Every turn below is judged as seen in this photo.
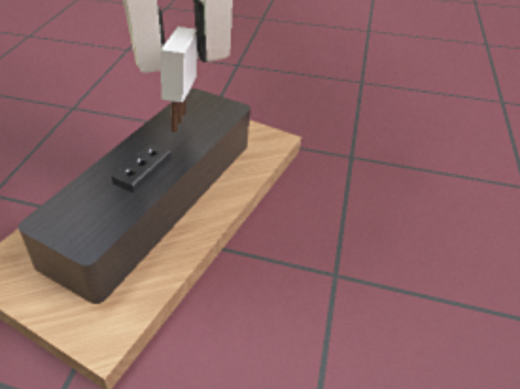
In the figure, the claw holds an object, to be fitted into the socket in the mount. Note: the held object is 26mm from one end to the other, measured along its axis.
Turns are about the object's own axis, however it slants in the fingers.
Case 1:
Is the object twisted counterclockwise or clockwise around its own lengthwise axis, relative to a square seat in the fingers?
Clockwise

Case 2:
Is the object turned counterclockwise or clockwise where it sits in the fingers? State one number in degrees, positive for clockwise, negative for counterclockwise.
29.2
